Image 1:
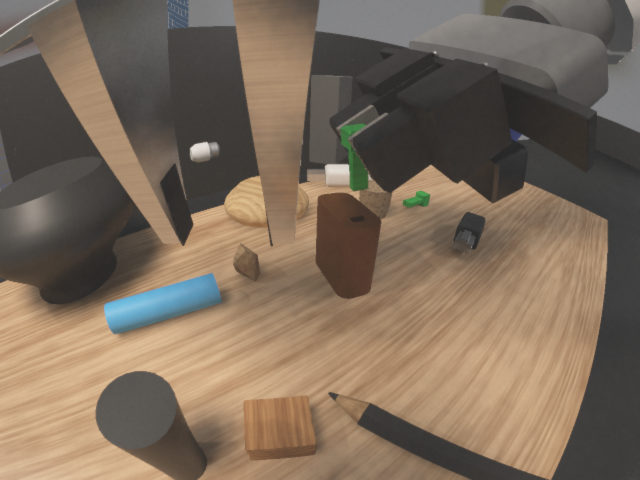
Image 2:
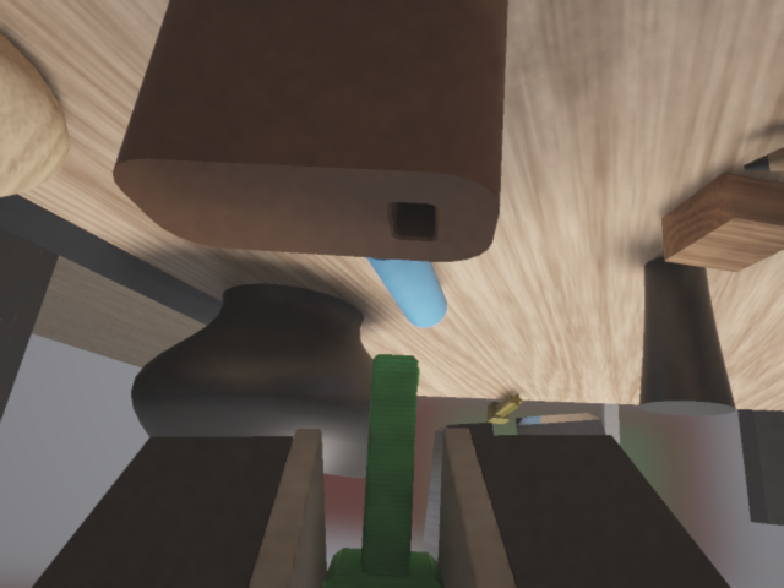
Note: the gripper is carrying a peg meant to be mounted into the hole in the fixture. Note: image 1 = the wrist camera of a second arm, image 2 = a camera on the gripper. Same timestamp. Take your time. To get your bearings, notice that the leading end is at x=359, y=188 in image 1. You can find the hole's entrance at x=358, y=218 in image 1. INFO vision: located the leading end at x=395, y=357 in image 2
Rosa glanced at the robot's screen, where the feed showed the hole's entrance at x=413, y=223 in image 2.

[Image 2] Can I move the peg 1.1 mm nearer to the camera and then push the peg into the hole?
Not yet. Swing the peg's tail end 3° to the left and 8° nearer to the camera, pivoting on its leading end. Twist it 5° anticlockwise, as seen from its tail end. Then make that move, and guide it straight in.
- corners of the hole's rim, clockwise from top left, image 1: x=348, y=217, x=363, y=215, x=368, y=219, x=353, y=222
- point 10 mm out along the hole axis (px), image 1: x=360, y=198
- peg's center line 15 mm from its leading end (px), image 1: x=358, y=156
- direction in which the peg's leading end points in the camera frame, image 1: [0.08, 0.80, 0.59]
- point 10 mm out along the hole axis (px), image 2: x=404, y=312
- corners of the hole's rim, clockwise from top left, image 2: x=389, y=203, x=435, y=205, x=434, y=240, x=394, y=238
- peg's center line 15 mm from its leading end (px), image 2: x=387, y=520
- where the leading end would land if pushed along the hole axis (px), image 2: x=409, y=227
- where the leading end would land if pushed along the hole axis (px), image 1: x=356, y=218
